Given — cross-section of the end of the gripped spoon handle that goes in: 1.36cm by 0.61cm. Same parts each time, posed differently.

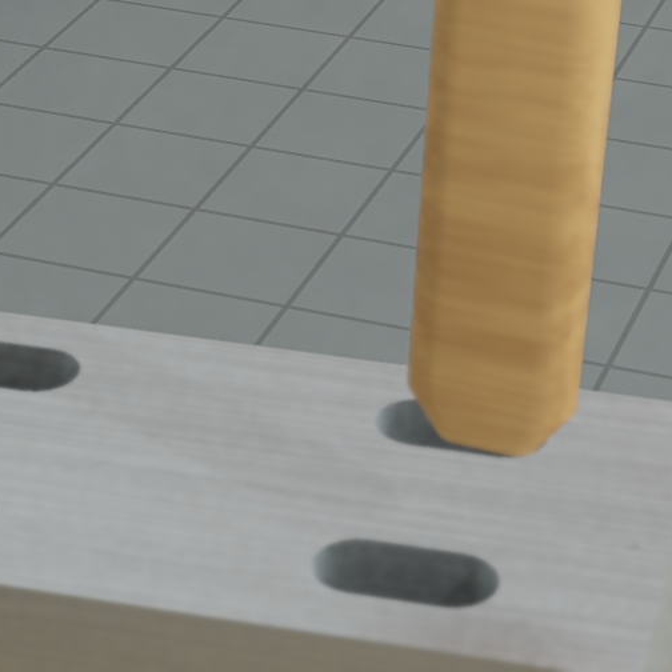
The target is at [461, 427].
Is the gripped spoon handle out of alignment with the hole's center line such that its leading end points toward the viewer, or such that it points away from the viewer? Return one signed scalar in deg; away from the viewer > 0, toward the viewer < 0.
0
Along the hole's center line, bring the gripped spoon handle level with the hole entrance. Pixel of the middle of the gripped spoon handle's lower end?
[481, 562]
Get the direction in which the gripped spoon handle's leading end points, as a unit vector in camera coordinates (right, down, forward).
[-0.06, 0.86, 0.50]

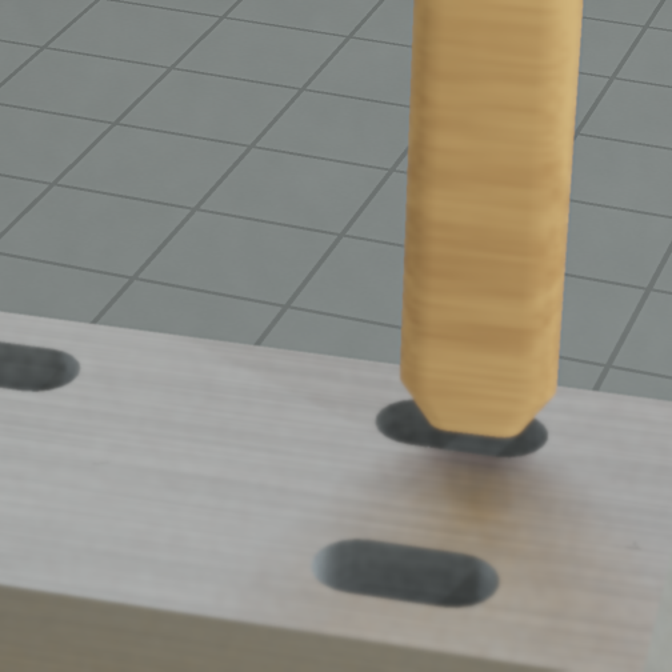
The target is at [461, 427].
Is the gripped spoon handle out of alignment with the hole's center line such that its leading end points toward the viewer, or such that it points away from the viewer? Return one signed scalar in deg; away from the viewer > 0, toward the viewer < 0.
-2
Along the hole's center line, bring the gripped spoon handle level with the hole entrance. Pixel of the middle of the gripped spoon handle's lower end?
[474, 443]
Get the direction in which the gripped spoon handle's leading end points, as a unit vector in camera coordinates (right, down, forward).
[-0.03, 0.89, 0.46]

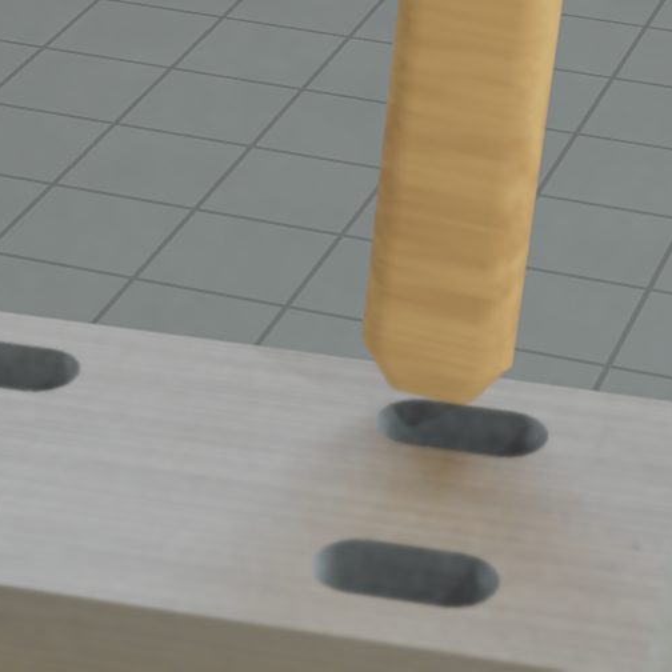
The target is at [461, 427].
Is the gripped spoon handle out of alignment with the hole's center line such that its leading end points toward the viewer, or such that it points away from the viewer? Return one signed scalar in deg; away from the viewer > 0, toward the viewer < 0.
-3
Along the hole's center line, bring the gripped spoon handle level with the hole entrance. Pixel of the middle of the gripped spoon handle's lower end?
[431, 406]
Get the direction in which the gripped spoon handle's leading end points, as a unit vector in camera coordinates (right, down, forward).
[-0.10, 0.89, 0.45]

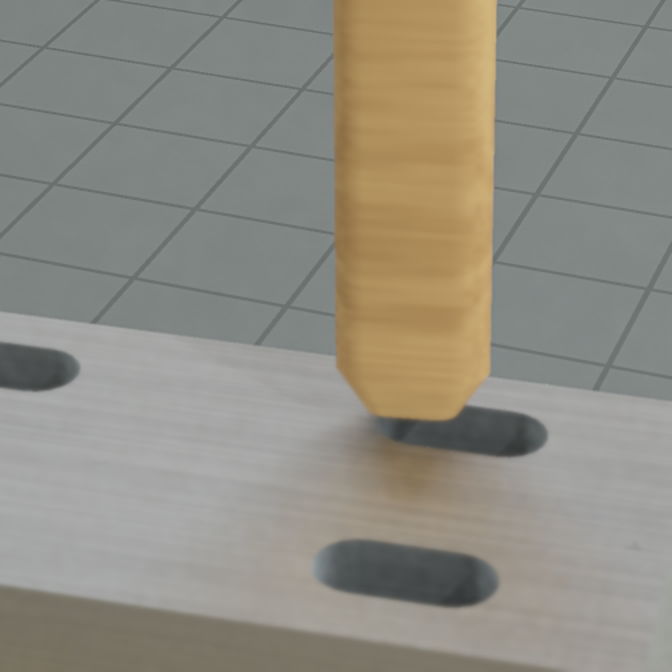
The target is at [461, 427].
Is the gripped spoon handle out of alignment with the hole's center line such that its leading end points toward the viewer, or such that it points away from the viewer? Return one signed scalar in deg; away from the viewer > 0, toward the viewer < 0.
-6
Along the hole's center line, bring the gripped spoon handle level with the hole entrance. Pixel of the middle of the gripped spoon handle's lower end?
[412, 419]
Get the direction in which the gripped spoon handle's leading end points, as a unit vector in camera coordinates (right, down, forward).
[0.00, 0.92, 0.39]
